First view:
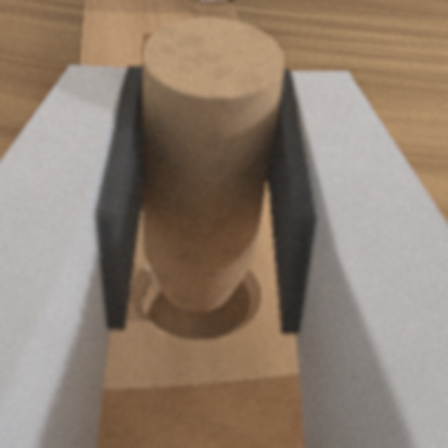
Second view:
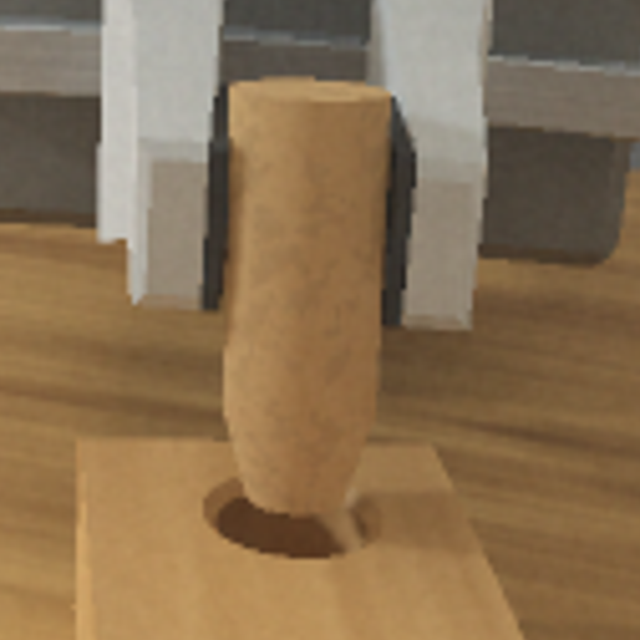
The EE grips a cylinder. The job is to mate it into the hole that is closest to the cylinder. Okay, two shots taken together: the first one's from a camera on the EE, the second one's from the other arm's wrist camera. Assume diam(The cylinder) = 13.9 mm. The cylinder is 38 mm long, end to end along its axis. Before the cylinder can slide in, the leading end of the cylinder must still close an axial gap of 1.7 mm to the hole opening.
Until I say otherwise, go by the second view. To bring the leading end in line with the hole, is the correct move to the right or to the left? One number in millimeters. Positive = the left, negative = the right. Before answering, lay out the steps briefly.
Leading end at (294, 496), hole at (293, 513)
Gap along the axis ≈ 1.7 mm
Pushed straight in, it lands at (293, 512)
Its miss has a component of 0.1 px to the left
Scale that way ≈ 10.71 px/mm
Offset = 0.1 / 10.71 = 0.0 mm
Answer: 0.0
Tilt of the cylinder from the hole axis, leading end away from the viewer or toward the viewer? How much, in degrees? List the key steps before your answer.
If it were straight, the cylinder would be seen about 63° from end-on
It's seen about 69° from end-on
Its upper end leans 69 - 63 = 6° away from the viewer, so its leading end points toward the viewer
Answer: 6° toward
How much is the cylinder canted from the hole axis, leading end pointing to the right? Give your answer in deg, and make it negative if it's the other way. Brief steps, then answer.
Leading end at (294, 496)
30 mm back along its center line: (308, 174)
If it were straight, that would be at (320, 184)
The difference has a component of 13.6 px to the left
At about 11.58 px/mm, that's 13.6 / 11.58 = 1.2 mm
Its upper end leans asin(1.2 / 30) = 2° that way, so its leading end points to the right
Answer: 2
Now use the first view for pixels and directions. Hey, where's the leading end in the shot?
(196, 284)
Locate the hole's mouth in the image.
(196, 292)
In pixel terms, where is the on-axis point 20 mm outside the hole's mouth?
(198, 178)
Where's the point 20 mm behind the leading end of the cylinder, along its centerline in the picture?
(204, 180)
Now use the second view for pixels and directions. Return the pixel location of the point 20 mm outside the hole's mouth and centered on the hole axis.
(311, 311)
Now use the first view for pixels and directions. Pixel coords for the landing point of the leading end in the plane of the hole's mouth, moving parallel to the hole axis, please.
(196, 293)
